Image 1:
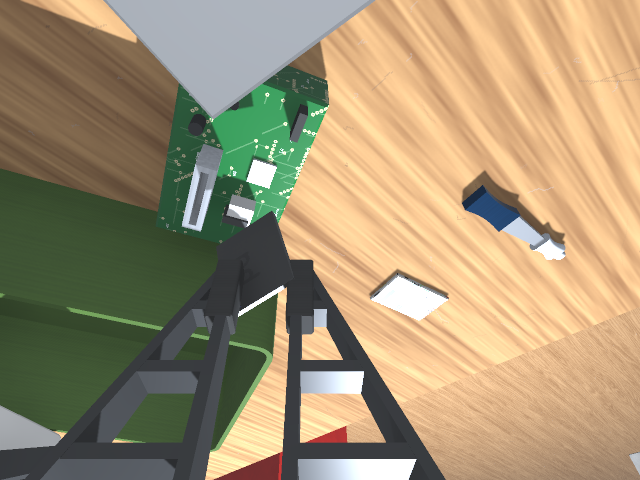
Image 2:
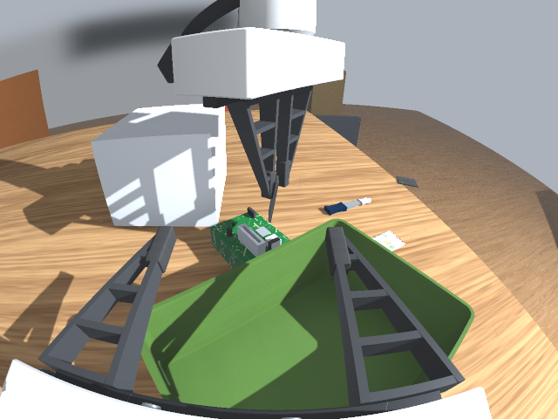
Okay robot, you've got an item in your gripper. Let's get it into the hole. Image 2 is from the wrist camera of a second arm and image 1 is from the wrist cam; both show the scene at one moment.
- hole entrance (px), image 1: (198, 200)
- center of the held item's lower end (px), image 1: (245, 230)
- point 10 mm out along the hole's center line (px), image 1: (191, 218)
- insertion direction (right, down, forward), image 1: [0.00, -0.67, 0.75]
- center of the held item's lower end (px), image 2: (269, 216)
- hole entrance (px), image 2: (251, 233)
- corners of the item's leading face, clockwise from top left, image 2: (268, 210), (270, 211), (270, 222), (268, 222)
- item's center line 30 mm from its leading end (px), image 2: (276, 180)
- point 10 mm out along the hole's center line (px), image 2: (250, 223)
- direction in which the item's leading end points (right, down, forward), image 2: [-0.19, 0.92, 0.35]
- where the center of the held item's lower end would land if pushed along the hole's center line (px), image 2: (269, 225)
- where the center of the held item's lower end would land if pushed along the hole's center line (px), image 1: (248, 213)
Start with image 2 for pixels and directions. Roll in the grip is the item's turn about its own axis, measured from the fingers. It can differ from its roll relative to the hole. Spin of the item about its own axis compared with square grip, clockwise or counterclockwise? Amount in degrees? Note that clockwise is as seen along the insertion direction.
counterclockwise, 30°
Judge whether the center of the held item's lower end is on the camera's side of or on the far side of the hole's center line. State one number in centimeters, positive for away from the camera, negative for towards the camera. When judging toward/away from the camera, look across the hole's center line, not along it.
1.12
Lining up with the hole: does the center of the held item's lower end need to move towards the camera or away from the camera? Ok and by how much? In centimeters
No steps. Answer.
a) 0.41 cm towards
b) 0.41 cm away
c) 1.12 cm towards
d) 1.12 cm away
c
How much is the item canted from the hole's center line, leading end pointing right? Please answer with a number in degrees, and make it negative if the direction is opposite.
-9
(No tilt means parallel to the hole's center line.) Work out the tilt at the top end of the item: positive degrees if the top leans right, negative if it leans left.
+9°
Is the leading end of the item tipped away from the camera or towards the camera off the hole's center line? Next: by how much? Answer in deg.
towards, 13°
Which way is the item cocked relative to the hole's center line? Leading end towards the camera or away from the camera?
towards
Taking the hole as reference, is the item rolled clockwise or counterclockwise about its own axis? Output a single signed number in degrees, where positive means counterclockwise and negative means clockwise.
-39
